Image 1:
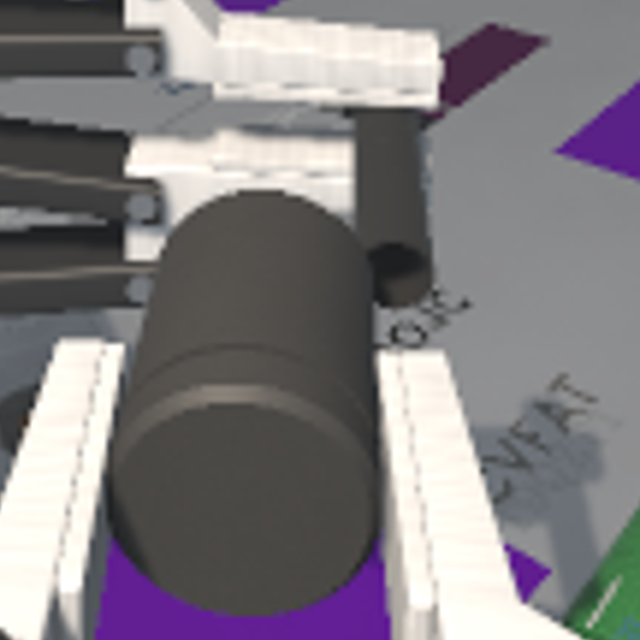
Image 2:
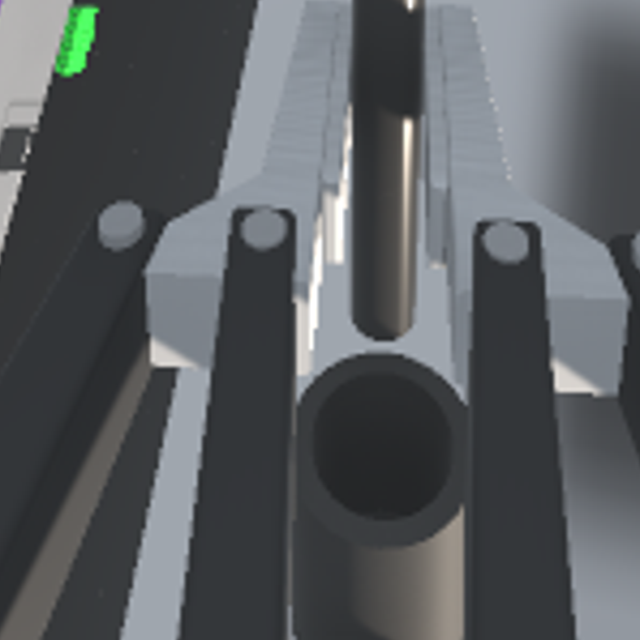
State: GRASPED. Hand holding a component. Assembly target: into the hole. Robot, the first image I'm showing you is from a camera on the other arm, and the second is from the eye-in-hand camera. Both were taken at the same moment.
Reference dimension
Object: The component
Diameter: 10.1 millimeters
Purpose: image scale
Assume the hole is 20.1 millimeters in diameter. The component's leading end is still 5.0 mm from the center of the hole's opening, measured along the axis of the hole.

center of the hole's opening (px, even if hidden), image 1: (264, 287)
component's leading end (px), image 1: (394, 274)
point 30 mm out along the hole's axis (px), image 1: (276, 171)
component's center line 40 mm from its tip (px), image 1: (384, 132)
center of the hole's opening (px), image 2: (382, 441)
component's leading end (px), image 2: (382, 311)
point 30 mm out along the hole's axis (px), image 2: (384, 277)
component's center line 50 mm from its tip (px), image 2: (388, 41)
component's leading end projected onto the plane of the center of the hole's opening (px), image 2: (382, 335)
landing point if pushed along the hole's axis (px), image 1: (395, 297)
